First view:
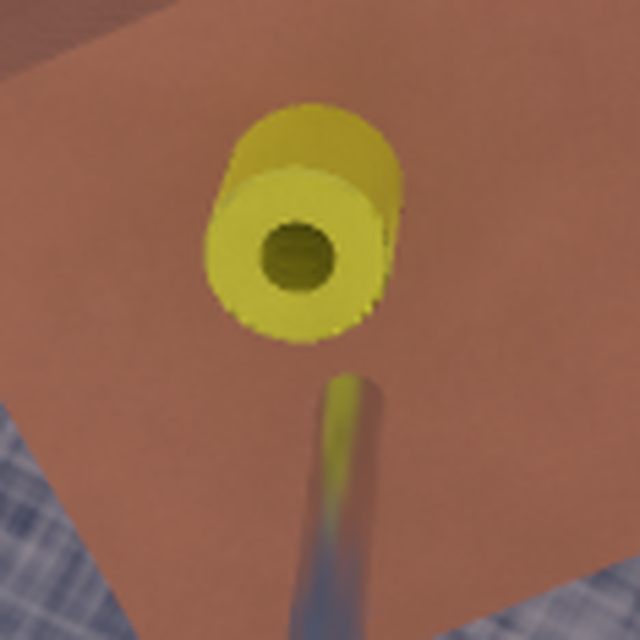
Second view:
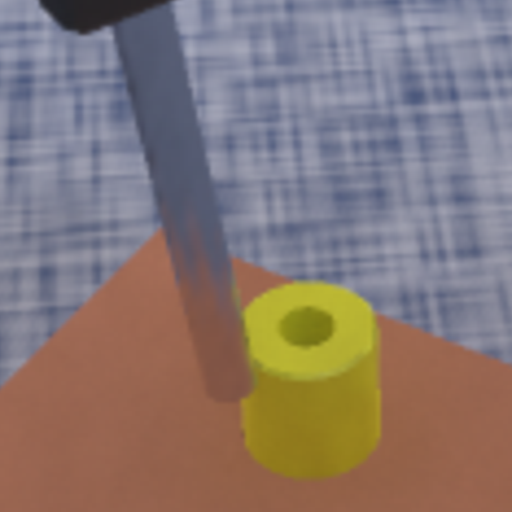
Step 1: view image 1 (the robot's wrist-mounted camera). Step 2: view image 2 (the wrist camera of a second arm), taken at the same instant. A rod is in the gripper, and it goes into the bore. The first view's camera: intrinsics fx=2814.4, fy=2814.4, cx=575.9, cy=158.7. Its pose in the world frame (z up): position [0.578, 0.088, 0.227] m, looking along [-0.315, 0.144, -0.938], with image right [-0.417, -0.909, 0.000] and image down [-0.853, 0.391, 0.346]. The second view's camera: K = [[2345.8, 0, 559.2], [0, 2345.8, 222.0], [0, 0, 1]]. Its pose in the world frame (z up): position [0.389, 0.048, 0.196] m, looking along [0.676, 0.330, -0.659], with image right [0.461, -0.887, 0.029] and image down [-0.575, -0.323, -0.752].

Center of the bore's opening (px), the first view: (297, 258)
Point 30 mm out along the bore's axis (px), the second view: (291, 68)

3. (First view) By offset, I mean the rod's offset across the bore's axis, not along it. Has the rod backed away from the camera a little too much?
Yes

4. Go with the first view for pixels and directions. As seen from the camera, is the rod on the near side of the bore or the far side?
far
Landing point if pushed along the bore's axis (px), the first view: (353, 393)

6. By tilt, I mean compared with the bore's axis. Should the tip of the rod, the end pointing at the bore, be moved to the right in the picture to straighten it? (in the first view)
Yes
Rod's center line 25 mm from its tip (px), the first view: (328, 617)
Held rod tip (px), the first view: (351, 404)
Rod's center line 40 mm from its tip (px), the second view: (148, 46)
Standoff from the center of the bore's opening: 1.8 mm
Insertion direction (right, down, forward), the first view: [0.00, -0.35, 0.94]
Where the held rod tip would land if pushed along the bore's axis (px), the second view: (231, 396)
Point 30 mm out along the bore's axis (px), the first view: (250, 449)
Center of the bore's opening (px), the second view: (306, 326)
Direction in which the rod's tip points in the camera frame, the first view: [-0.01, -0.45, 0.89]

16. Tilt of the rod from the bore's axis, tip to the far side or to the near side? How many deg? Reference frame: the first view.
Near side, 6 deg

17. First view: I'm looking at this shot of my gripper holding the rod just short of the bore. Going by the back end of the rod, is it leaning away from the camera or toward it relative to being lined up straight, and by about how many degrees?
Away from the camera, 6°

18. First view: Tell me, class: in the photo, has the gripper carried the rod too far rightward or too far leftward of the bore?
It has carried it too far rightward.

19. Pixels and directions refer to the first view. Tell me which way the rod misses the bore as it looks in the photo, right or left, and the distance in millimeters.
Right, 5.7 millimeters
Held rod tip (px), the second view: (230, 382)
